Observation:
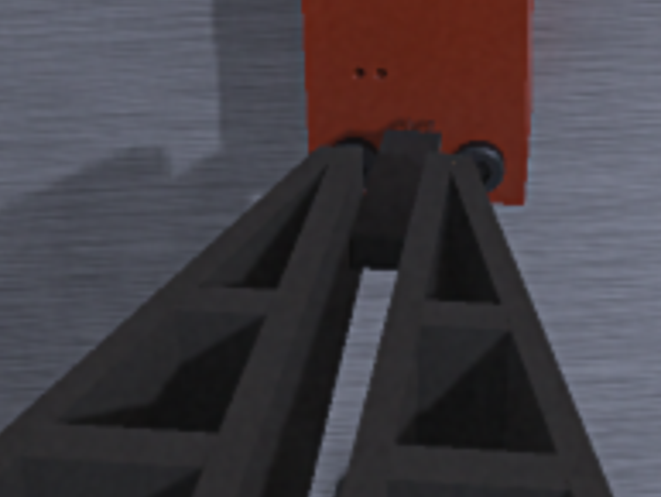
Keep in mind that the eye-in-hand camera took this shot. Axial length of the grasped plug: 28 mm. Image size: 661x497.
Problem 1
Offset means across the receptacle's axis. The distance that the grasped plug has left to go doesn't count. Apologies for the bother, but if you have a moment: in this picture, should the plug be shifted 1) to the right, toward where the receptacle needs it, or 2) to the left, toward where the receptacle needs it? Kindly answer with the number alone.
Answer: 2
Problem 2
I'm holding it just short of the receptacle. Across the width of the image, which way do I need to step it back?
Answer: To the left.
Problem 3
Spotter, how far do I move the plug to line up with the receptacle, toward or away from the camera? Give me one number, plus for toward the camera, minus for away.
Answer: +3.3 mm
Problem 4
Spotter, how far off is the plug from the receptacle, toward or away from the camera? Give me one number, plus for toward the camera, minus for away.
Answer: -3.3 mm
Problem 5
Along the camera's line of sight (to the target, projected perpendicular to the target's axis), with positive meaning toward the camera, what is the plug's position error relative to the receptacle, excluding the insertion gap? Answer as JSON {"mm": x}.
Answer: {"mm": -3.3}
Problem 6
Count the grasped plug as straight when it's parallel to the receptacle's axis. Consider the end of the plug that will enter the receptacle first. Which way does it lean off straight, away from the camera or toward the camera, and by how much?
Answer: Away from the camera, 5.3°
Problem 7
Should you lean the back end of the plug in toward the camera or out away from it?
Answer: away
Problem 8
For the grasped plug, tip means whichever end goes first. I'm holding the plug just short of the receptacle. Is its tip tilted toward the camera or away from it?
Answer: Away from the camera.
